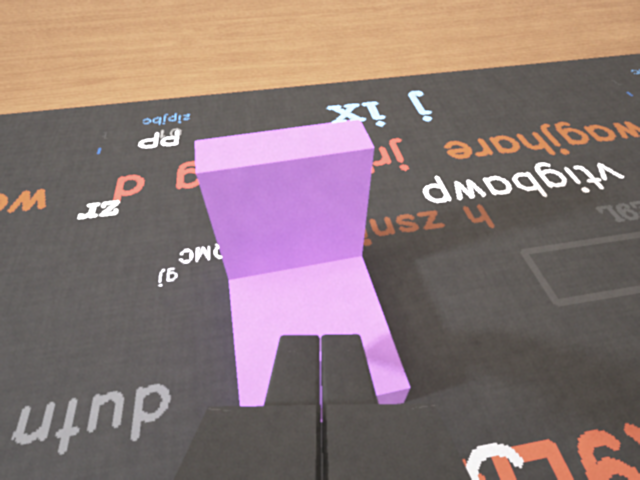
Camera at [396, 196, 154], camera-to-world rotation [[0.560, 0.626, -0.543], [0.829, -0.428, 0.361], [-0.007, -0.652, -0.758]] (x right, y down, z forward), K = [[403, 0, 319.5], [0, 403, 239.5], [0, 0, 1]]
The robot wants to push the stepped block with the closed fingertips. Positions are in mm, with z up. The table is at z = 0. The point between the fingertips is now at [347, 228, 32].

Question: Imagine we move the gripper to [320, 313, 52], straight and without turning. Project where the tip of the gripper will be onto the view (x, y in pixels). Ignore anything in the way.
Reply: [458, 160]

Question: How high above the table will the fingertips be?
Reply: 52 mm

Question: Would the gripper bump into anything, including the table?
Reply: No

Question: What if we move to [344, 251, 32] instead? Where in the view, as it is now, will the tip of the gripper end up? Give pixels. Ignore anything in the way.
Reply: [368, 306]
